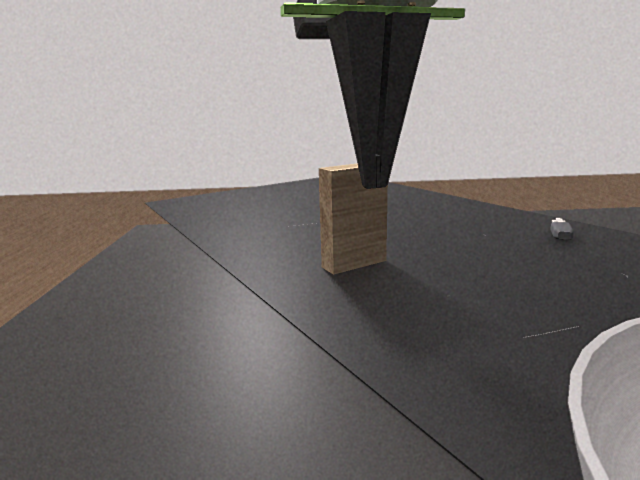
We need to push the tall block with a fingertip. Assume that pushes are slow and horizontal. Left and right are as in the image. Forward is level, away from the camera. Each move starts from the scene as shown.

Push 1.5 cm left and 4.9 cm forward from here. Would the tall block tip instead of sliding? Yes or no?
Yes

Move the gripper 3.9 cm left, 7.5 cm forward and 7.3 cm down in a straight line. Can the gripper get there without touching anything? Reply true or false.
false

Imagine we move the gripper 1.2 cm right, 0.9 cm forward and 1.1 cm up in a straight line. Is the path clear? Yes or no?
Yes
